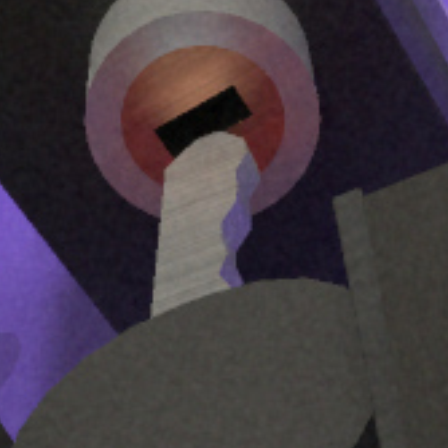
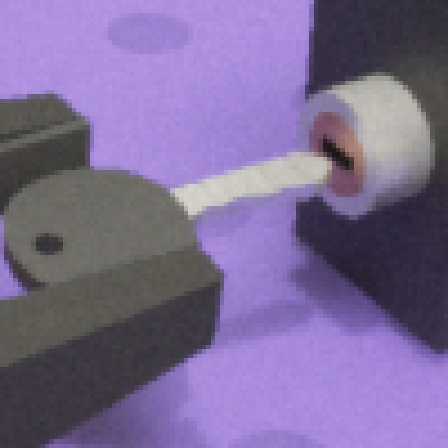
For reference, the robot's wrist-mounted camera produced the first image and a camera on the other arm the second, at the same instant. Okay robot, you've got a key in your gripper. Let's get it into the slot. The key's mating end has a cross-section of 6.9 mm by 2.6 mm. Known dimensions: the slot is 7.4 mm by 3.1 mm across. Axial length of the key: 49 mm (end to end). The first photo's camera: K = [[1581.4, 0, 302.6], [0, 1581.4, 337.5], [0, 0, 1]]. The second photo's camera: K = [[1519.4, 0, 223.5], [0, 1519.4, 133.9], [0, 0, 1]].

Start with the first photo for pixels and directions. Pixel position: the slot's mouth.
(203, 122)

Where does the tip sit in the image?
(214, 148)

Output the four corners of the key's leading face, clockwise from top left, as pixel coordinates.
(195, 139), (219, 130), (233, 157), (209, 167)

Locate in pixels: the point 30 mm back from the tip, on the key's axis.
(203, 372)

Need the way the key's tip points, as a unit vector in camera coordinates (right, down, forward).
[-0.02, -0.57, 0.82]

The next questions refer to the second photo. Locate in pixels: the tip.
(326, 168)

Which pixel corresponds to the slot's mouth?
(337, 154)

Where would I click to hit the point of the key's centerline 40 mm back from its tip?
(75, 246)

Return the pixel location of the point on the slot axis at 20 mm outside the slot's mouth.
(222, 195)

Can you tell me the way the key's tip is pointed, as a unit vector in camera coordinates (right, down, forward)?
[0.85, -0.24, 0.46]

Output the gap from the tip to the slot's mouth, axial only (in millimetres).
1.8 mm

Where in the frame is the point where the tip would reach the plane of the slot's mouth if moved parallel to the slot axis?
(336, 164)

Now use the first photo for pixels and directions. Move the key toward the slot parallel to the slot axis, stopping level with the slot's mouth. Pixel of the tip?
(214, 138)

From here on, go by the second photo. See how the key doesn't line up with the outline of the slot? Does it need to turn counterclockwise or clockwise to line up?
counterclockwise

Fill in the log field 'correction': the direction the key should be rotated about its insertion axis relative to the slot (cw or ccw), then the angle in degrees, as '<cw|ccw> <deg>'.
ccw 7

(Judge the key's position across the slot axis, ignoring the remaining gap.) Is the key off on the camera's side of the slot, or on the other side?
the other side

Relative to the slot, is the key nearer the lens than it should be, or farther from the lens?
Farther

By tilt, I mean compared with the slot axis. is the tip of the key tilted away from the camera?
no

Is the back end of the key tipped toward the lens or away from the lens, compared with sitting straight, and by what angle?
Away from the lens, 3°

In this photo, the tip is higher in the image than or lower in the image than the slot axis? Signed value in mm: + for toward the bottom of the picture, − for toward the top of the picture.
1.3

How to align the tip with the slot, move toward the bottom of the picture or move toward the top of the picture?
up

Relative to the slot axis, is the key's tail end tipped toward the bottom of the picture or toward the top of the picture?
up

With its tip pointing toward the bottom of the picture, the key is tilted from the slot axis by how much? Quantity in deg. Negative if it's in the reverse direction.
2
